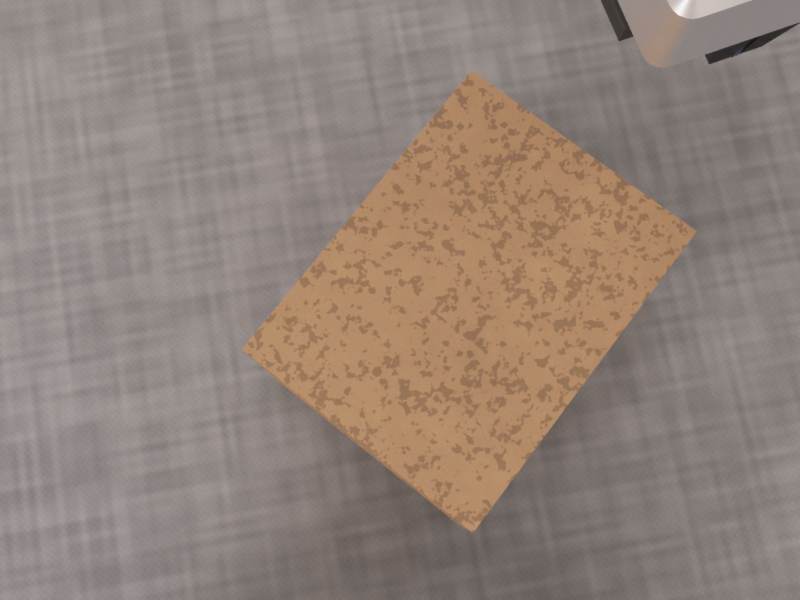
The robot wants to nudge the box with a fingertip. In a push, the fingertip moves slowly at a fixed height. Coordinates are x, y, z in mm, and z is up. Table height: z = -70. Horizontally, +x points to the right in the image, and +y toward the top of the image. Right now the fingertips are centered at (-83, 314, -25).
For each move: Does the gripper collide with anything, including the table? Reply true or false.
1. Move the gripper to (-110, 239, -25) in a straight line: true
